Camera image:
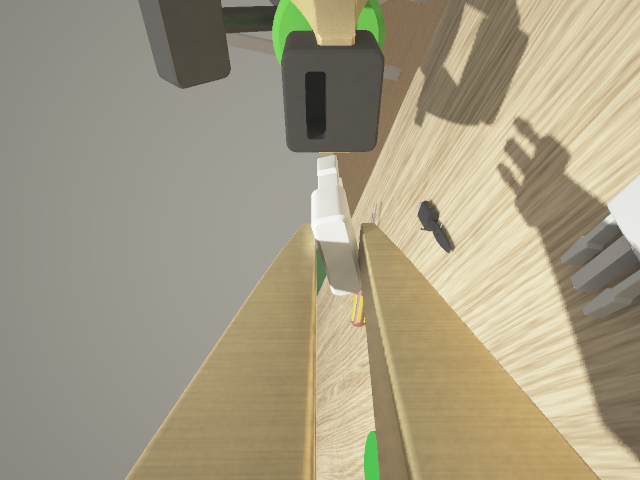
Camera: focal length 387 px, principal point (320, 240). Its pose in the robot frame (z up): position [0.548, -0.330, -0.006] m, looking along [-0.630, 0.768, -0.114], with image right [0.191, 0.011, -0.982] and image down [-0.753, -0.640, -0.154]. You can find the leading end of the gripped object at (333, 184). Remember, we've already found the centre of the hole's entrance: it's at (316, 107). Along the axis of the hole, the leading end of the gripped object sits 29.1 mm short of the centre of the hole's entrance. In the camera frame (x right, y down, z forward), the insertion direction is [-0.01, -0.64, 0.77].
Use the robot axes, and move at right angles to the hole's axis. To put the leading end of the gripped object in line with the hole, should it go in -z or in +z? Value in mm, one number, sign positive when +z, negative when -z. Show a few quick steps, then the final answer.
Move right ≈ -4.9 mm, along [0.23, 0.02, -0.97]
Move away from the camera ≈ -14.4 mm, along [-0.97, 0.00, -0.23]
z: -4.9 × -0.97 + -14.4 × -0.23 = 8.1 mm
So: 8.1
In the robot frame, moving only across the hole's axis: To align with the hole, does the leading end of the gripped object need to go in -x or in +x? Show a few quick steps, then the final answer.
Move right ≈ -4.9 mm, along [0.23, 0.02, -0.97]
Move away from the camera ≈ -14.4 mm, along [-0.97, 0.00, -0.23]
x: -4.9 × 0.23 + -14.4 × -0.97 = 12.8 mm
So: +x
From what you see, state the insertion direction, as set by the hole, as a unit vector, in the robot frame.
[0.00, 1.00, 0.02]
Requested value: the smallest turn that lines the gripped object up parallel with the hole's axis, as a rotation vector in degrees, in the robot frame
[0, 0, 0]
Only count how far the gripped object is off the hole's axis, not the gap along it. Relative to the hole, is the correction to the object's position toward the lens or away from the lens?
Toward the lens
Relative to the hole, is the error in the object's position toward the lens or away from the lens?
Away from the lens
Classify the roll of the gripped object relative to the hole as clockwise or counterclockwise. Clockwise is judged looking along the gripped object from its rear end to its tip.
counterclockwise
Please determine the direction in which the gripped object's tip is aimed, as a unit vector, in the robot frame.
[-0.01, 1.00, 0.03]
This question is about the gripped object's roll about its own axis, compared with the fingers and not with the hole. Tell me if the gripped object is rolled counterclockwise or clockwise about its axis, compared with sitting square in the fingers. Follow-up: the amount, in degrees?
counterclockwise, 13 degrees
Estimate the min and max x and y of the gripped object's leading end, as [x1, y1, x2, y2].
[317, 154, 348, 211]
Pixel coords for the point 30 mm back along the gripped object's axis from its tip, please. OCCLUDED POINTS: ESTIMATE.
(338, 244)
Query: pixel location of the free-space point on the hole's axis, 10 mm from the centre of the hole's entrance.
(316, 118)
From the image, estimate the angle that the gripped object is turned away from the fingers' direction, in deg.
1 degree
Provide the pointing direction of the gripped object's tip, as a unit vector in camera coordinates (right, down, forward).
[-0.01, -0.64, 0.77]
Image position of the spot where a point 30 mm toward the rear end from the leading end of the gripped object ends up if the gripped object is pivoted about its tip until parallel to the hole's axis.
(337, 245)
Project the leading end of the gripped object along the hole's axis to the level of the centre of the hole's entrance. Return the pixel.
(330, 143)
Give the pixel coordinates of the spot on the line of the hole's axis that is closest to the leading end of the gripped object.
(316, 144)
